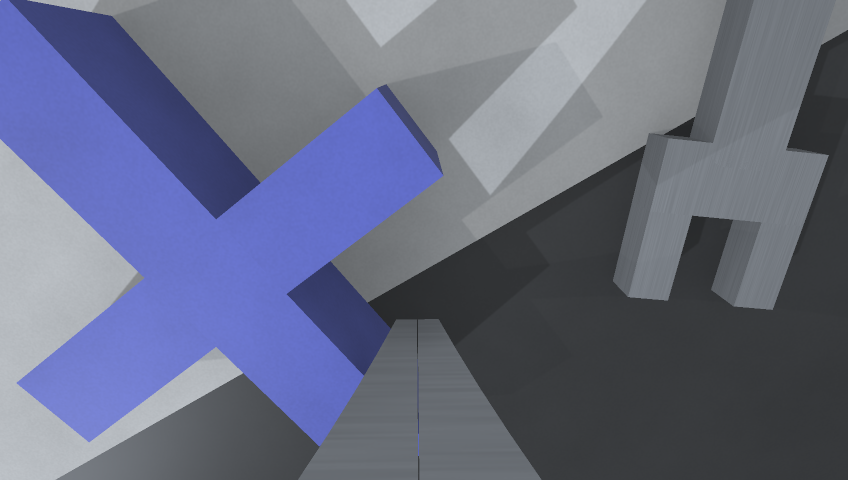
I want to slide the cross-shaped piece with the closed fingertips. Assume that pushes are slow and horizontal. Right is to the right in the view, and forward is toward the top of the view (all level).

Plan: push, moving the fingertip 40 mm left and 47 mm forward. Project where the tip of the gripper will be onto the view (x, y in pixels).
(244, 155)

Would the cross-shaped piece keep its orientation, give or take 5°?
No.

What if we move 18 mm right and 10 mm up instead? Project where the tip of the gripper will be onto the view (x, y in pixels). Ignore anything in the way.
(489, 350)
